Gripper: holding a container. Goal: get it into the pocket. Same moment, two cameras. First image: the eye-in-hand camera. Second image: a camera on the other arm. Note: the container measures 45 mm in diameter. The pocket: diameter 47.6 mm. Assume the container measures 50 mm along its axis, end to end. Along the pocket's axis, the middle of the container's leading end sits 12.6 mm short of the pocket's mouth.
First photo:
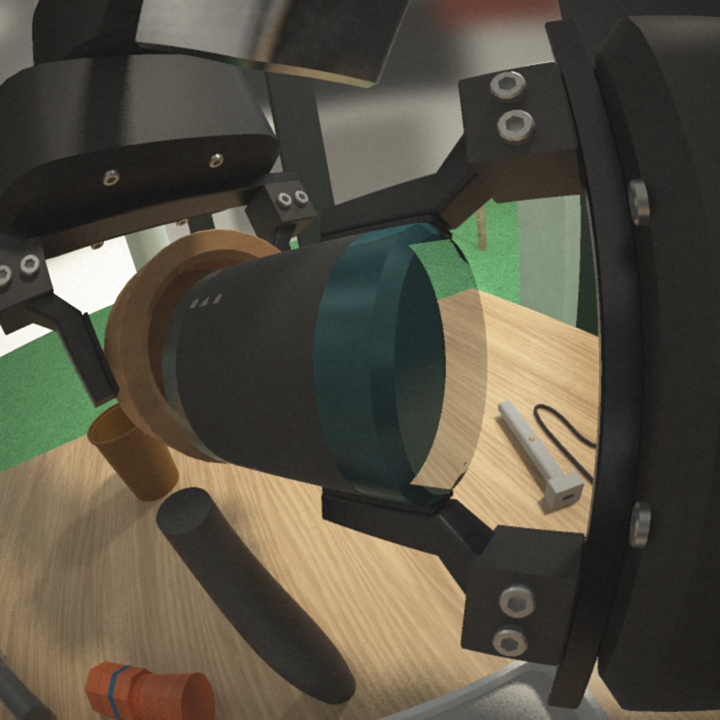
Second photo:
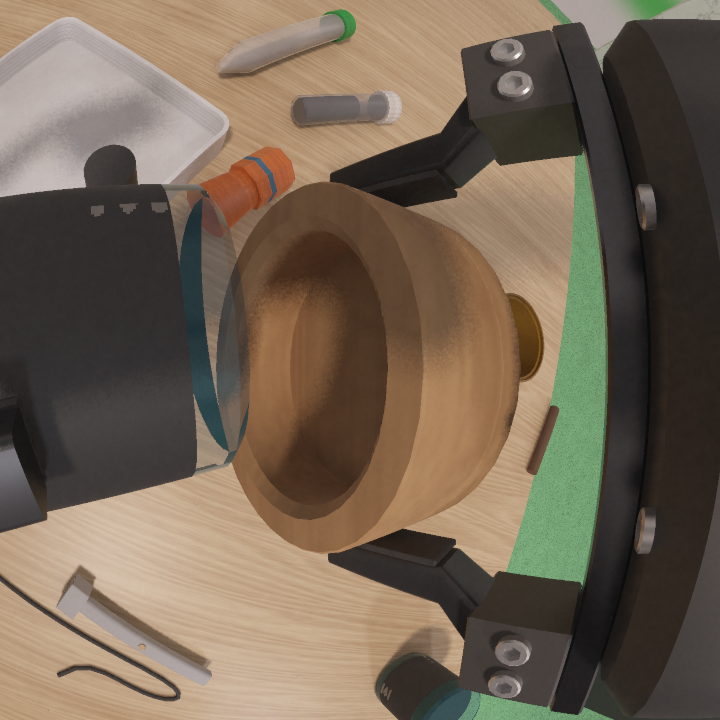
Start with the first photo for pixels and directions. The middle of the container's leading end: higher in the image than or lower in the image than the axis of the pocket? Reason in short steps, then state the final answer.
Leading end at (242, 365), pocket at (235, 344)
Gap along the axis ≈ 12.6 mm
Pushed straight in, it lands at (219, 365)
Its miss has a component of 20.0 px down in the image
Scale that way ≈ 3.84 px/mm
Offset = 20.0 / 3.84 = 5.2 mm
Final answer: Lower

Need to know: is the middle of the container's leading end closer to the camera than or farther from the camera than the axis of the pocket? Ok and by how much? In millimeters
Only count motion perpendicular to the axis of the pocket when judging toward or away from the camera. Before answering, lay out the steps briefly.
The first photo: leading end at (242, 365), pocket at (235, 344)
The second photo: leading end at (203, 326), pocket at (279, 367)
Let g be the gap along the axis, d the offset away from the first photo's camera, and s the offset downward in the first photo
s ≈ 5.2 mm
In the first photo it looks 1.2 mm out along the axis: 0.47 g + 0.88 d - 0.05 s = 1.2
In the second photo it looks 12.6 mm out along the axis: 0.87 g + 0.15 d + 0.47 s = 12.6
Solving: g = 12.5 mm, d = -5.0 mm
Final answer: 5.0 mm closer

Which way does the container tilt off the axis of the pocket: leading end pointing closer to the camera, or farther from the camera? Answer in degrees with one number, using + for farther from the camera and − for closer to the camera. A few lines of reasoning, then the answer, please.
If it were straight, the container would be seen about 29° from end-on
It's seen about 40° from end-on
Its rear end leans 40 - 29 = 11° farther from the camera, so its leading end points closer to the camera
Final answer: -11

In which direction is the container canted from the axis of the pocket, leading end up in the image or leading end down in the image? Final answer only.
Up

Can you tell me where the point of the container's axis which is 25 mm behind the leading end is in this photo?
(327, 364)

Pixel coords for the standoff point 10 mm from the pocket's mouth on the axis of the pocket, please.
(254, 342)

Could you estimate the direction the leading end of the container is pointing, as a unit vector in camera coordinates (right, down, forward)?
[-0.86, 0.00, 0.52]

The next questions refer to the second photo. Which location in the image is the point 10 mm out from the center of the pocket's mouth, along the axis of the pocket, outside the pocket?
(224, 367)

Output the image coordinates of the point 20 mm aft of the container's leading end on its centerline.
(82, 344)

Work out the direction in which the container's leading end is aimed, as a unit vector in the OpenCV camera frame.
[0.77, -0.16, 0.61]

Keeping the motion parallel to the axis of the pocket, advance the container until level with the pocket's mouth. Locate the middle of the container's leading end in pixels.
(270, 330)

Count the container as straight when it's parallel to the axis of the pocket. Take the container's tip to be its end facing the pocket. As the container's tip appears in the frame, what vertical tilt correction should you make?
Tip tilted down

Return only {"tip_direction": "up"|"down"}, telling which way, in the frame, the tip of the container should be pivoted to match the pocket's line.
{"tip_direction": "down"}
